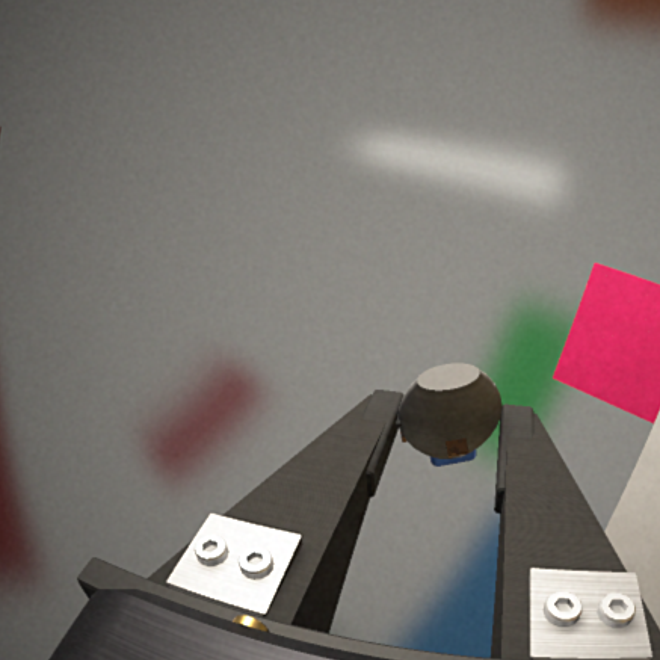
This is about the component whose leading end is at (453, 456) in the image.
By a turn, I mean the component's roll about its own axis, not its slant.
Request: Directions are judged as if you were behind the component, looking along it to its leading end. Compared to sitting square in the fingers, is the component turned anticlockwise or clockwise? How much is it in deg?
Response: Anticlockwise, 18.3 degrees

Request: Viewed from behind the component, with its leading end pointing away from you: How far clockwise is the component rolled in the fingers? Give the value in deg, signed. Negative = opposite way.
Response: -18.3

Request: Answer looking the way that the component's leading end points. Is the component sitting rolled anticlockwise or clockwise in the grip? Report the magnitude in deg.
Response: Anticlockwise, 18.3 degrees
